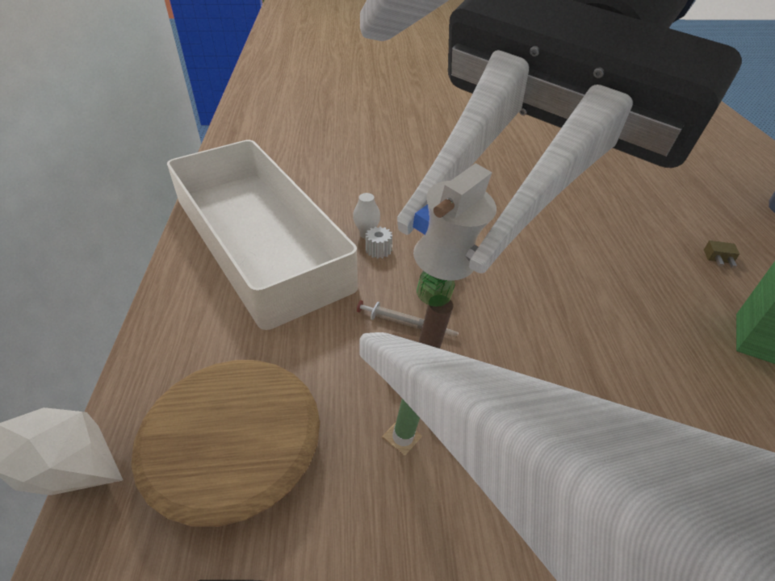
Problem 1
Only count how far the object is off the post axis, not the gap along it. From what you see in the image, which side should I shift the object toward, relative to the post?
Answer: The right

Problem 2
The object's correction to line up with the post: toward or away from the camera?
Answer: Toward

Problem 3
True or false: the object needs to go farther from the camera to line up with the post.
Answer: False

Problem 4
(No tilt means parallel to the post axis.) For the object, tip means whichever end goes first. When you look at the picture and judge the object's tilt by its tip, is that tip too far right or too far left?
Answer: The tip is too far left.

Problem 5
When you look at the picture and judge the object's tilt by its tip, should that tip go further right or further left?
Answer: The tip should go further right.
